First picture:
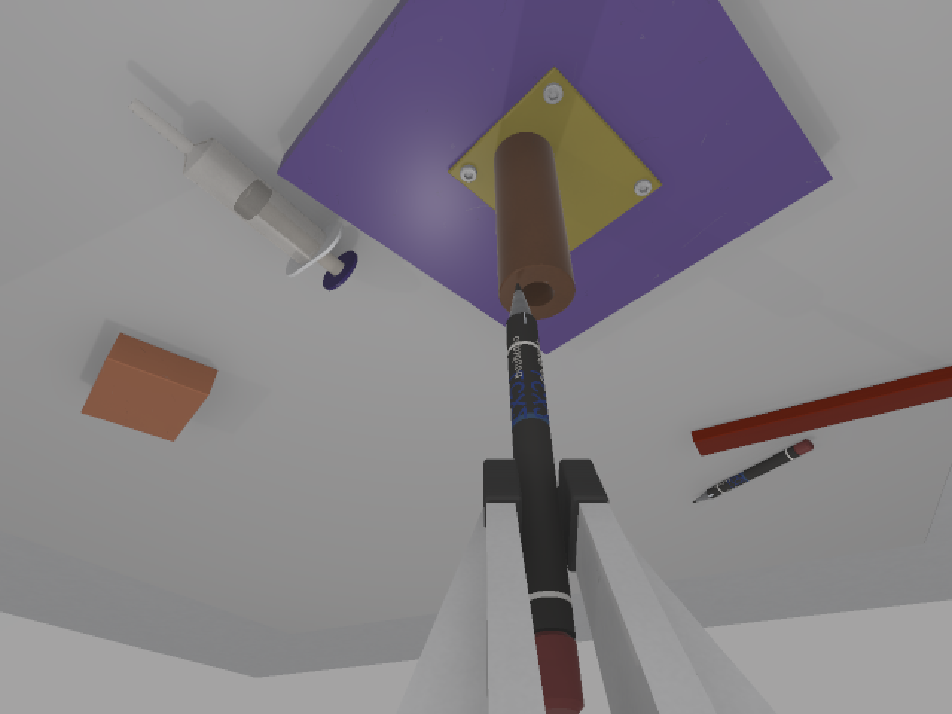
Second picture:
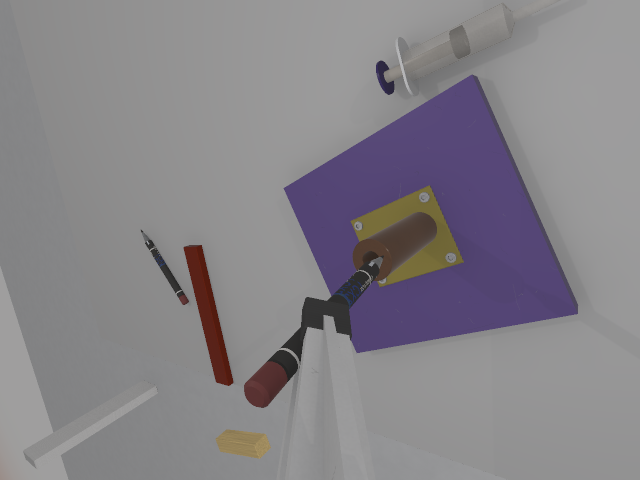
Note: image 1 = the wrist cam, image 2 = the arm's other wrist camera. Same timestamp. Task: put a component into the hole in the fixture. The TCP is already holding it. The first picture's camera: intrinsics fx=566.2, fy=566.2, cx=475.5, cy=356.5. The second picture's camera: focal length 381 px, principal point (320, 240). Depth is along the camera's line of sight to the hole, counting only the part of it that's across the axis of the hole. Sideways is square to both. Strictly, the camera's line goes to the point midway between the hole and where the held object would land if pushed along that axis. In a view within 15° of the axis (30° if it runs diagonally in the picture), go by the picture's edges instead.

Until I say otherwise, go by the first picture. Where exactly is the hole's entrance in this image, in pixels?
(536, 294)

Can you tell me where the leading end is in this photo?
(517, 283)

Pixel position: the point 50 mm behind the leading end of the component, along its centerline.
(530, 423)

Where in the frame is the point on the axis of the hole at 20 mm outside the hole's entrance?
(542, 348)

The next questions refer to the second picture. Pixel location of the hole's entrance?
(371, 260)

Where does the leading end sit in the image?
(383, 256)

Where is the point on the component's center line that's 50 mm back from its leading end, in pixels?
(340, 302)

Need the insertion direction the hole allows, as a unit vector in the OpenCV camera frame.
[0.56, -0.25, 0.79]

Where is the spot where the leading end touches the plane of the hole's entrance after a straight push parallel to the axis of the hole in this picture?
(384, 255)

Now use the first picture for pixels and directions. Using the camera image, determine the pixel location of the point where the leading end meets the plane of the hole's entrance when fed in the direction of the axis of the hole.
(517, 280)

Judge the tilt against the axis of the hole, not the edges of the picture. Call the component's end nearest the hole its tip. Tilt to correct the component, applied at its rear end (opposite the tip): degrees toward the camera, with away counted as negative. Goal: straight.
-7.2°

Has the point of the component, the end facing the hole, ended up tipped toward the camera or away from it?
Away from it

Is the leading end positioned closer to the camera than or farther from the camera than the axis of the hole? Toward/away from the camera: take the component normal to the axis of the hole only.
Closer

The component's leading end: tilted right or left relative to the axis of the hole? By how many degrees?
Left, 1.0°

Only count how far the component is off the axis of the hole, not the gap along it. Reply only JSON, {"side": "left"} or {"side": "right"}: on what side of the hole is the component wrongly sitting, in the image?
{"side": "left"}
